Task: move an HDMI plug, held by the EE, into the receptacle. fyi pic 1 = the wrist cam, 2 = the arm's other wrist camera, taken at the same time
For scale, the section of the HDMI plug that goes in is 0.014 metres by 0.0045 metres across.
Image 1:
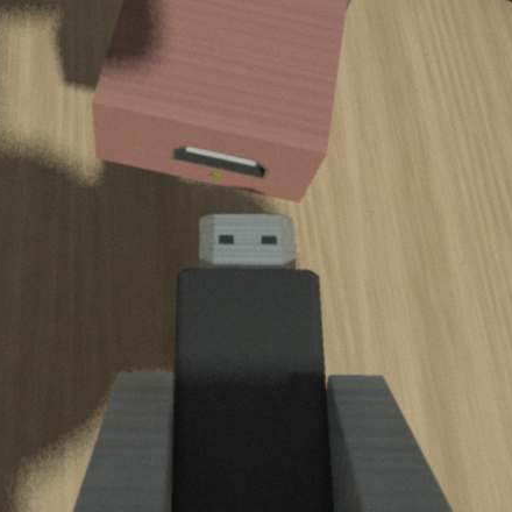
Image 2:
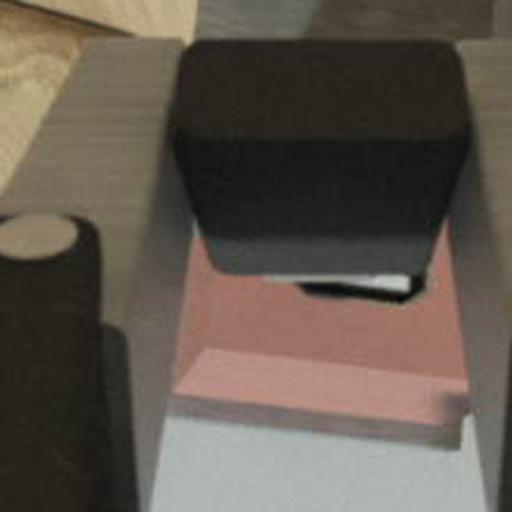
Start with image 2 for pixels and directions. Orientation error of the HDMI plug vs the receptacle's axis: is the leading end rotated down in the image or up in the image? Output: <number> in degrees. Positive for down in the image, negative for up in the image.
+1
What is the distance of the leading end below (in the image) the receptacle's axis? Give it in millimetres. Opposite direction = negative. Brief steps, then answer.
Leading end at (320, 258), receptacle at (357, 274)
Gap along the axis ≈ 9.0 mm
Pushed straight in, it lands at (303, 276)
Its miss has a component of 4.0 px down in the image
Scale that way ≈ 9.57 px/mm
Offset = 4.0 / 9.57 = 0.4 mm
=> +0.4
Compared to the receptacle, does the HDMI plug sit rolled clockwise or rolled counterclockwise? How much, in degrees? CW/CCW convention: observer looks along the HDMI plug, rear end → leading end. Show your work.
Across its leading end, its midline runs from (247, 258) to (392, 259)
Matched to the receptacle, that would run from (247, 251) to (392, 265)
So it's rolled about 5° counterclockwise
=> 5 degrees counterclockwise
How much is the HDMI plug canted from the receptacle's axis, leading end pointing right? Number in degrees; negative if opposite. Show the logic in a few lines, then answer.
Leading end at (320, 258)
30 mm back along its center line: (320, 172)
If it were straight, that would be at (391, 180)
The difference has a component of 69.7 px left
At about 12.74 px/mm, that's 69.7 / 12.74 = 5.5 mm
Its rear end leans asin(5.5 / 30) = 11° that way, so its leading end points right
=> +11
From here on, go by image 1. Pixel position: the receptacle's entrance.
(220, 161)
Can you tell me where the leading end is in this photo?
(246, 218)
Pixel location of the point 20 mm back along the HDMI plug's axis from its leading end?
(248, 352)
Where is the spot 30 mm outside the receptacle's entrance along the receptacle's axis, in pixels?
(180, 349)
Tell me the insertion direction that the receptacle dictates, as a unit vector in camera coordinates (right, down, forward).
[0.19, -0.87, 0.45]
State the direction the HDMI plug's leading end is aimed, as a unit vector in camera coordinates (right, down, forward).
[0.01, -0.90, 0.45]
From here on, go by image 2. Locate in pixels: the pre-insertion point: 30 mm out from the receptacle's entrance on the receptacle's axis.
(432, 206)
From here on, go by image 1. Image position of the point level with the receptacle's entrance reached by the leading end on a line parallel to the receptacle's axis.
(255, 166)
